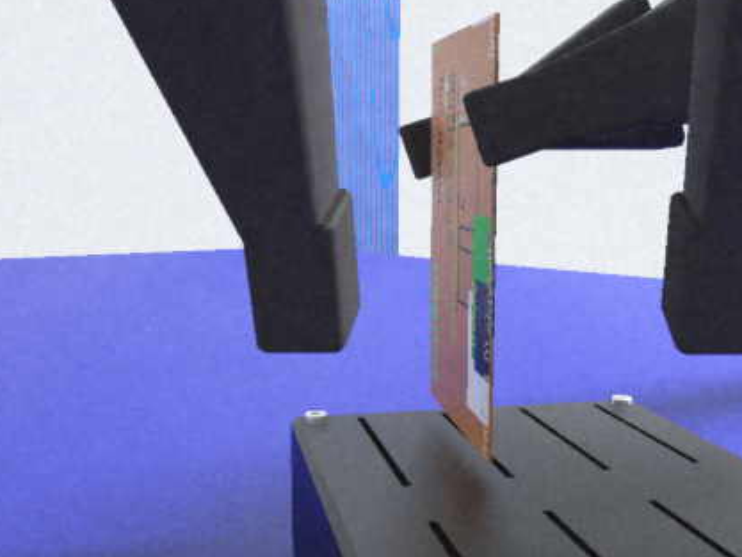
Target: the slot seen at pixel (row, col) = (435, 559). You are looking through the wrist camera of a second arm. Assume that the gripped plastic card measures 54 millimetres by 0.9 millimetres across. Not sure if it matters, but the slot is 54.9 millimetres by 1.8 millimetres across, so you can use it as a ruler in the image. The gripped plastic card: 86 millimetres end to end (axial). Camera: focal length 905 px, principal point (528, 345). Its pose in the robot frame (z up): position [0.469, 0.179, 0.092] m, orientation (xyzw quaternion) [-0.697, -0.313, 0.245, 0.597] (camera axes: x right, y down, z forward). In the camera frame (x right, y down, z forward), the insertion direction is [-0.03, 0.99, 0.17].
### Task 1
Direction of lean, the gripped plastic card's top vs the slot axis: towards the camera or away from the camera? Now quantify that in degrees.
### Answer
2° towards
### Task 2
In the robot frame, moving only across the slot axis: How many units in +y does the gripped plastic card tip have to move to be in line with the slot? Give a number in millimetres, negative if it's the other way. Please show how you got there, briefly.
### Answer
Move right ≈ 23.6 mm, along [0.67, 0.74, 0.00]
Move away from the camera ≈ 6.2 mm, along [-0.74, 0.67, 0.00]
y: 23.6 × 0.74 + 6.2 × 0.67 = 21.6 mm
=> +21.6
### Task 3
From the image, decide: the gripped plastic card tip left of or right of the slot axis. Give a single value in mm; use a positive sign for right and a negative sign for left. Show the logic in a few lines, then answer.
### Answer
Lower end at (457, 425), slot at (559, 435)
Gap along the axis ≈ 3.5 mm
Pushed straight in, it lands at (457, 439)
Its miss has a component of 101.6 px left
Scale that way ≈ 4.3 px/mm
Offset = 101.6 / 4.3 = 23.6 mm
=> -23.6
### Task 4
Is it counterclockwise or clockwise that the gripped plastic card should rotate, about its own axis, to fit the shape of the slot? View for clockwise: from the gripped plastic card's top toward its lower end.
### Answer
counterclockwise
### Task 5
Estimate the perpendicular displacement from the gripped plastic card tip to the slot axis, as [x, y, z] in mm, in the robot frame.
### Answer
[11.4, 21.6, 0.0]
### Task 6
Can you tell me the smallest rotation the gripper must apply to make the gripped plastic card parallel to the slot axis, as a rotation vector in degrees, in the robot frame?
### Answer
[-2, -1, 0]
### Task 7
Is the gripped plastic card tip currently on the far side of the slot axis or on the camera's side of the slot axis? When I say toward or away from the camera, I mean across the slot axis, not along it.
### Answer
camera's side
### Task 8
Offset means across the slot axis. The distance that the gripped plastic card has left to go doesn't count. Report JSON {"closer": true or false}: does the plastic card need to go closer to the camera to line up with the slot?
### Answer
{"closer": false}
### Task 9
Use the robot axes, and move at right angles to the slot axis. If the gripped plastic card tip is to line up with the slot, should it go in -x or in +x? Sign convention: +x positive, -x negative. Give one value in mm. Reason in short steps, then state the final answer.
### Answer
Move right ≈ 23.6 mm, along [0.67, 0.74, 0.00]
Move away from the camera ≈ 6.2 mm, along [-0.74, 0.67, 0.00]
x: 23.6 × 0.67 + 6.2 × -0.74 = 11.2 mm
=> +11.2
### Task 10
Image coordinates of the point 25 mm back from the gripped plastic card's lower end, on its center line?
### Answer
(458, 317)
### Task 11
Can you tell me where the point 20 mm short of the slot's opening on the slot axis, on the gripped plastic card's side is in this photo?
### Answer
(562, 352)
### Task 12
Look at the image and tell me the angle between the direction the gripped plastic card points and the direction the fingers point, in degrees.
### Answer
71
